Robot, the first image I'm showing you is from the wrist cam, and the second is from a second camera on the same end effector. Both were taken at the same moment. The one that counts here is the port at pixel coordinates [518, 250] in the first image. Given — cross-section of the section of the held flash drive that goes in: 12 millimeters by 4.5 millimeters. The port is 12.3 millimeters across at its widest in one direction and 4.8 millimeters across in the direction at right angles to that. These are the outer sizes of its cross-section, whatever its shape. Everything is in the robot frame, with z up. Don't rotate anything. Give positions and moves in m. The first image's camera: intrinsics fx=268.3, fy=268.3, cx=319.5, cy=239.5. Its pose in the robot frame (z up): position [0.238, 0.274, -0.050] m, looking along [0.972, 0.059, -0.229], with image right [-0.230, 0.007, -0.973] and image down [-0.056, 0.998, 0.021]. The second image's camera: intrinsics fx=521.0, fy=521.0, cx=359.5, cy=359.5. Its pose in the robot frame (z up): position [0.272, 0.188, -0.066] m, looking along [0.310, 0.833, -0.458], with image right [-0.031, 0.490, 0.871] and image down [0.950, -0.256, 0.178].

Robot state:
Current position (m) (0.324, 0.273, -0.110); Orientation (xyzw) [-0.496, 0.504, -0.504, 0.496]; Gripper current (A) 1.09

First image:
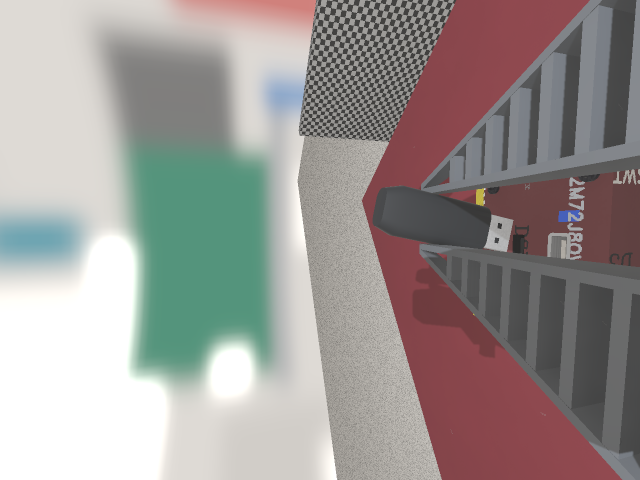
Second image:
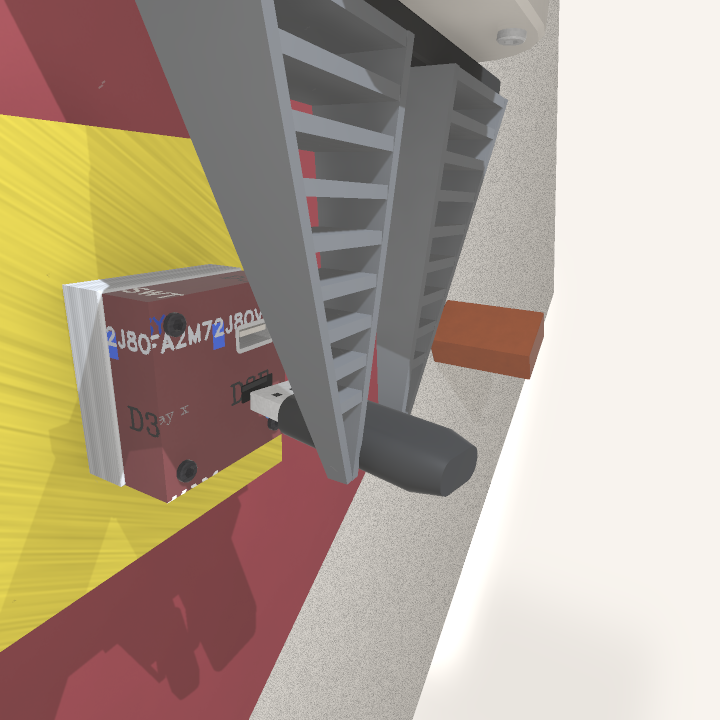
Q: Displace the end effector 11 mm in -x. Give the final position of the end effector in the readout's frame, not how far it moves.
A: (0.313, 0.273, -0.110)
